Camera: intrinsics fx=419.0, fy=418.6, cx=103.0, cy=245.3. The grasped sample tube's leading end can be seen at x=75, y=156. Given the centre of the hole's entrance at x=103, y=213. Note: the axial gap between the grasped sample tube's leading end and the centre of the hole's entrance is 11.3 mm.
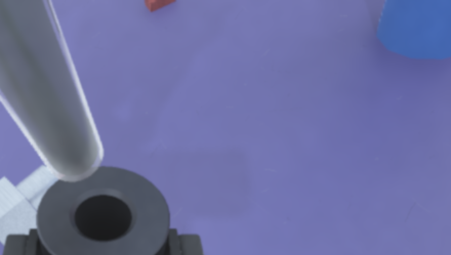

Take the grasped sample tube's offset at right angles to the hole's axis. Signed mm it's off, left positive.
5.0 mm
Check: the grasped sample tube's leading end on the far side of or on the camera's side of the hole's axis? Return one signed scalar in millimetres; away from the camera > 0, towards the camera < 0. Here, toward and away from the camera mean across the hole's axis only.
5.2
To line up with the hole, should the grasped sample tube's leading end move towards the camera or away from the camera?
Towards
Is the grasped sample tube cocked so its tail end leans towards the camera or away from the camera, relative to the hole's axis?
Towards
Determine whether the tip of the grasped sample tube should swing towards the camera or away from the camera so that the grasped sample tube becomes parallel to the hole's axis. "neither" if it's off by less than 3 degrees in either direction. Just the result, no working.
Towards
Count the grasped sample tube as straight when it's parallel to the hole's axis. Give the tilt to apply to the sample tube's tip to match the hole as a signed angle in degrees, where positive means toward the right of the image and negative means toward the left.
-10°
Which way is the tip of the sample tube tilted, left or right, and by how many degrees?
Right, 10 degrees
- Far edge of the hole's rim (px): x=101, y=191
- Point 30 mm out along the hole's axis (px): x=103, y=86
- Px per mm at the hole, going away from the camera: 3.9
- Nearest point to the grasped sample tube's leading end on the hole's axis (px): x=103, y=176
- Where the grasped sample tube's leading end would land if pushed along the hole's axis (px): x=78, y=195
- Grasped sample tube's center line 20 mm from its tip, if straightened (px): x=67, y=58
